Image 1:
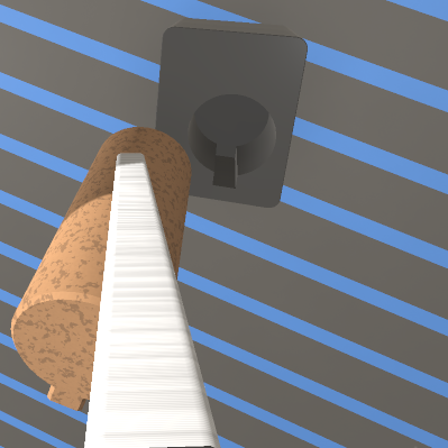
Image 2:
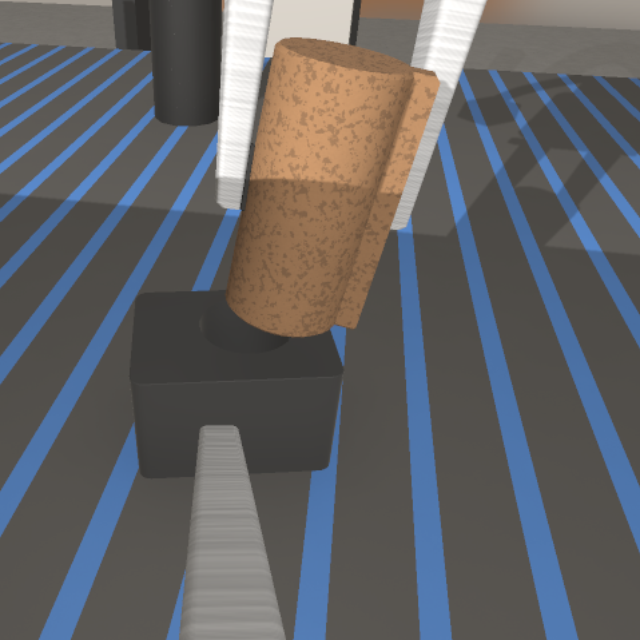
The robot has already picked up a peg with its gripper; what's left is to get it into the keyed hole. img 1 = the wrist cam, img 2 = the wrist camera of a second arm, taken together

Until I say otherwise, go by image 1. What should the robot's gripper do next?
Tilt the peg's tail end 3° to the left and 9° nearer to the camera, pivoting on its tip. Turn it 15° anticlockwise, as seen from its tail end. Shift the peg 31.6 mm to the right and 10.8 mm nearer to the camera. Then push it straight in.
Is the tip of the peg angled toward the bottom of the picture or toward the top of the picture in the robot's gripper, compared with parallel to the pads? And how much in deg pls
0°
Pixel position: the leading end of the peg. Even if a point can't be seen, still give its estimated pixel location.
(143, 167)
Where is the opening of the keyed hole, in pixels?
(230, 135)
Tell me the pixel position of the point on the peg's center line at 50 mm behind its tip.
(113, 262)
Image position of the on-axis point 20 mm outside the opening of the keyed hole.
(230, 152)
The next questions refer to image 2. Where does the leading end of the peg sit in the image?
(280, 305)
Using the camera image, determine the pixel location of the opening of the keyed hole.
(247, 323)
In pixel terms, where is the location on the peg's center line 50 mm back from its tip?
(318, 159)
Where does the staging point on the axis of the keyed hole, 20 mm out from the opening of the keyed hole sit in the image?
(248, 281)
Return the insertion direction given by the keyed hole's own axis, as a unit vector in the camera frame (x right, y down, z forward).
[-0.01, 0.81, 0.59]
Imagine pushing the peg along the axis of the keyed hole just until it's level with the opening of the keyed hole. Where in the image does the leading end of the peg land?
(275, 377)
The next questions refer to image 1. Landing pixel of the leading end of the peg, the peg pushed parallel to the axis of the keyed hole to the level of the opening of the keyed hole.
(156, 140)
